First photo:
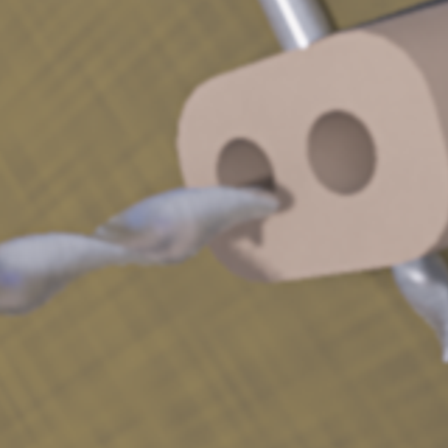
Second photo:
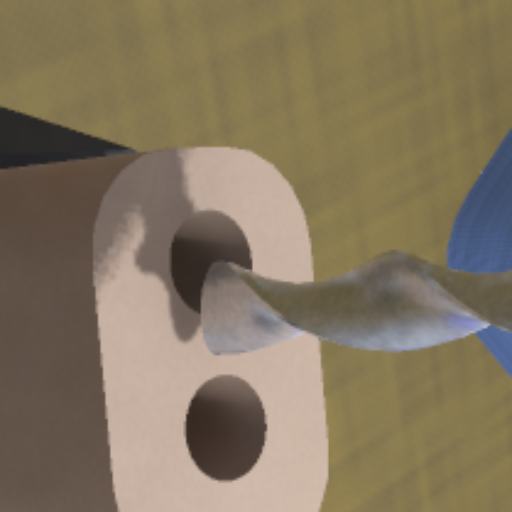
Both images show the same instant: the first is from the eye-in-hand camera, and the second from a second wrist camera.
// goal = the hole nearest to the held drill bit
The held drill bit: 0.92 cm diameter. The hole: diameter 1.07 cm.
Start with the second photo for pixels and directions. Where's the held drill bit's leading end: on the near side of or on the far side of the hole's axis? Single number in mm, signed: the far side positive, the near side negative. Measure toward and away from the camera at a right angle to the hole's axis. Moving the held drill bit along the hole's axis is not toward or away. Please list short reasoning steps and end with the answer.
The second photo: leading end at [216, 307], hole at [211, 263]
The first photo: leading end at [251, 202], hole at [245, 176]
Let g be the gap along the axis, d the offset away from the second photo's camera, and s the offset downward in the second photo
s ≈ 4.4 mm
In the second photo it looks 0.1 mm out along the axis: 0.66 g + 0.75 d - 0.01 s = 0.1
In the first photo it looks 3.5 mm across the axis (down is positive): -1.0 d + 0.07 s = 3.5
Solving: g = 3.8 mm, d = -3.2 mm
Answer: -3.2

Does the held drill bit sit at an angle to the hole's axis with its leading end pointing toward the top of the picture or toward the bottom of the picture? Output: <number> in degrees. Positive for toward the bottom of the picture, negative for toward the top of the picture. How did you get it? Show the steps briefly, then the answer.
Leading end at [216, 307]
30 mm back along its center line: [445, 298]
If it were straight, that would be at [445, 295]
The difference has a component of 2.6 px toward the bottom of the picture
At about 11.32 px/mm, that's 2.6 / 11.32 = 0.2 mm
Its back end leans asin(0.2 / 30) = 0° that way
Answer: 0

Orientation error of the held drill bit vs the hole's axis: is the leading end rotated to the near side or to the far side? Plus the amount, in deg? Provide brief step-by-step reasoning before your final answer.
If it were straight, the held drill bit would be seen about 41° from end-on
It's seen about 41° from end-on
Its back end leans 41 - 41 = 0°
Answer: 0 degrees
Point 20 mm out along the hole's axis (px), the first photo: [122, 215]
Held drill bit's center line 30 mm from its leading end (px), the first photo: [59, 264]
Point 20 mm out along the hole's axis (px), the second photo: [355, 252]
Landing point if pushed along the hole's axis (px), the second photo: [190, 309]
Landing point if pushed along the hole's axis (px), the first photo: [274, 195]
